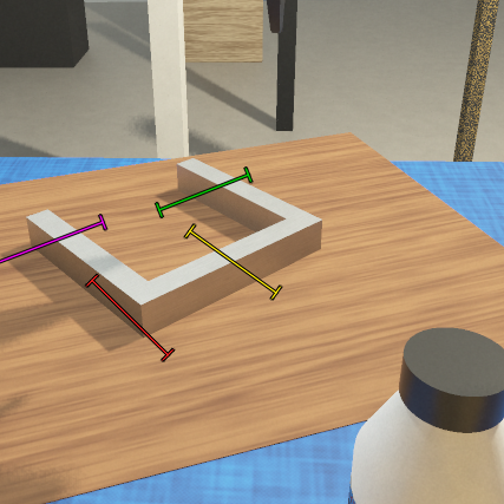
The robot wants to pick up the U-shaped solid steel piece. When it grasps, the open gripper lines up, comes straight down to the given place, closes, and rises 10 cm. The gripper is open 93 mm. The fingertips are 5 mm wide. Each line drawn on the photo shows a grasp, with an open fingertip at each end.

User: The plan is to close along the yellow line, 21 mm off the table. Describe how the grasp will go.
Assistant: It slips out of the fingers as they lift.
